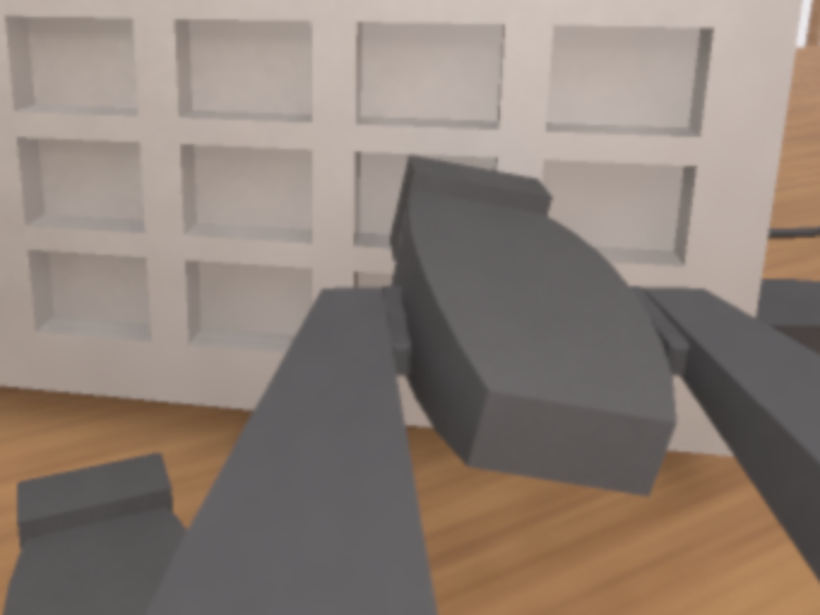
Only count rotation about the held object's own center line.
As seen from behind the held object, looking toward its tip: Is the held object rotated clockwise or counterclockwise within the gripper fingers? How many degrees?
clockwise, 11°
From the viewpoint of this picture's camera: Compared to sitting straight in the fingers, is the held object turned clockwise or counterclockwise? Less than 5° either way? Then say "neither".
clockwise
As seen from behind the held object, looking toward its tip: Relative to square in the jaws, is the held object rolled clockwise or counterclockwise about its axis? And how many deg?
clockwise, 11°
